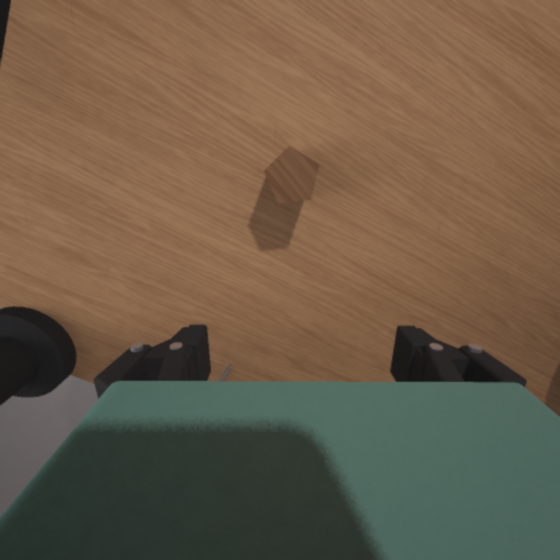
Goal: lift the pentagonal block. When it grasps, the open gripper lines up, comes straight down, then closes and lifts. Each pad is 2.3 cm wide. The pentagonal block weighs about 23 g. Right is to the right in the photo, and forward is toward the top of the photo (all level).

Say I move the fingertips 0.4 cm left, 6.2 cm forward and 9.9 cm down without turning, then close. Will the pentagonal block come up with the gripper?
Yes.
